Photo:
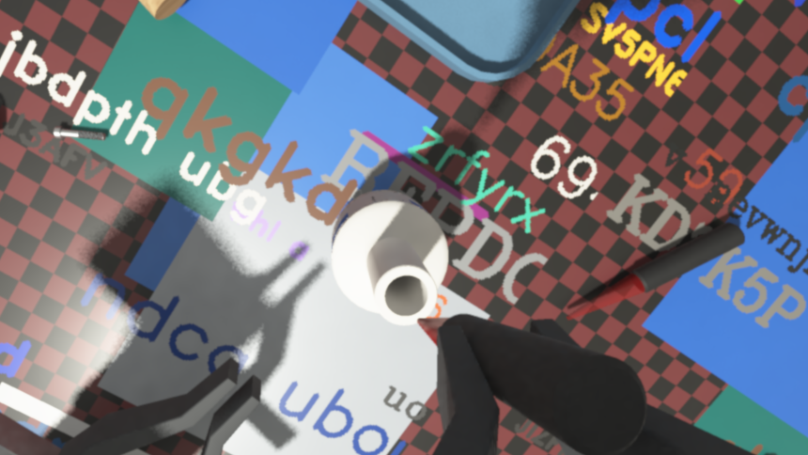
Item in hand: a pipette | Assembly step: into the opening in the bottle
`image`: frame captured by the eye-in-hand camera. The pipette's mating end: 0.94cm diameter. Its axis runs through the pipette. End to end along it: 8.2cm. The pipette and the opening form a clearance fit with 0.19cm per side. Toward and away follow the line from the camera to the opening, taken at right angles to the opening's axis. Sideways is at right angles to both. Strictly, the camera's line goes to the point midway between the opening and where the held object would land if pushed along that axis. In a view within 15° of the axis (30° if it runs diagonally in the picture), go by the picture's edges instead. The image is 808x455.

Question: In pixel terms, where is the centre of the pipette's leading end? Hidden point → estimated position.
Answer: [419, 321]

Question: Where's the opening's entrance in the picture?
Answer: [406, 295]

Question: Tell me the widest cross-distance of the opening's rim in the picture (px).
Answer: 44

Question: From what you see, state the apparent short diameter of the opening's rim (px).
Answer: 41

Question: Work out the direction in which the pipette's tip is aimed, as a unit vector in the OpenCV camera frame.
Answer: [-0.13, 0.05, 0.99]

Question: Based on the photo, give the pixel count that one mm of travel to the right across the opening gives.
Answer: 3.3

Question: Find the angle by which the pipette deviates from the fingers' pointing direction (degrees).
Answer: 24

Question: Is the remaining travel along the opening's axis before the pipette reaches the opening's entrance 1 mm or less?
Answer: No

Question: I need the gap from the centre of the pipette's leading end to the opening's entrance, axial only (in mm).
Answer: 16.8

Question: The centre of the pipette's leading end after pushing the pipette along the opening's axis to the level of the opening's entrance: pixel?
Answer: [410, 299]

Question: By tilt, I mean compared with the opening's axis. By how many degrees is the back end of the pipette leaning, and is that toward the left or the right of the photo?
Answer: 10°, toward the right.

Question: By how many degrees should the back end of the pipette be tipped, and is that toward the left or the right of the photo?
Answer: 10°, toward the left.

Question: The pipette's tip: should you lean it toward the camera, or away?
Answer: toward

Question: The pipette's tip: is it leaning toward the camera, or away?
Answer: away

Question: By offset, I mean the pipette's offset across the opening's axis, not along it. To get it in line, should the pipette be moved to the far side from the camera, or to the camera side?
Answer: To the camera side, 1.4 mm.

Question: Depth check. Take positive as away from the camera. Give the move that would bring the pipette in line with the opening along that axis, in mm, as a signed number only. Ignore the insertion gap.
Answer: -1.4
